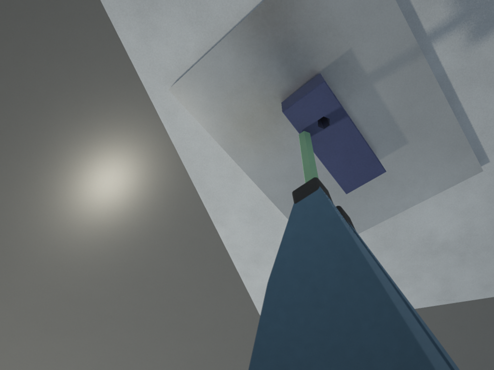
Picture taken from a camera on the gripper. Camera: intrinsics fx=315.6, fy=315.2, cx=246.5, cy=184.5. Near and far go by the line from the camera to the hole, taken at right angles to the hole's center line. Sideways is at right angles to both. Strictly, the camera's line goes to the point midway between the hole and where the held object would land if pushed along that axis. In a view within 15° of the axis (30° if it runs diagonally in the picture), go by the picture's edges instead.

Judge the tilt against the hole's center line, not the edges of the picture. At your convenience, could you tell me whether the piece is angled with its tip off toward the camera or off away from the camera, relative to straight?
Toward
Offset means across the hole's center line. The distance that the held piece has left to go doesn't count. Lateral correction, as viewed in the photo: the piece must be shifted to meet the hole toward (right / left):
Right
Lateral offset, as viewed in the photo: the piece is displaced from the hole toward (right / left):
Left
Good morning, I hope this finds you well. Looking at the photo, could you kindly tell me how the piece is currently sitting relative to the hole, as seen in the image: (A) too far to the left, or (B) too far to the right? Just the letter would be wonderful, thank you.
A
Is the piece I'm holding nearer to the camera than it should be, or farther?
It's farther than it should be.
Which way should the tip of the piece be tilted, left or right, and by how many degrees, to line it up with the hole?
Left, 2 degrees
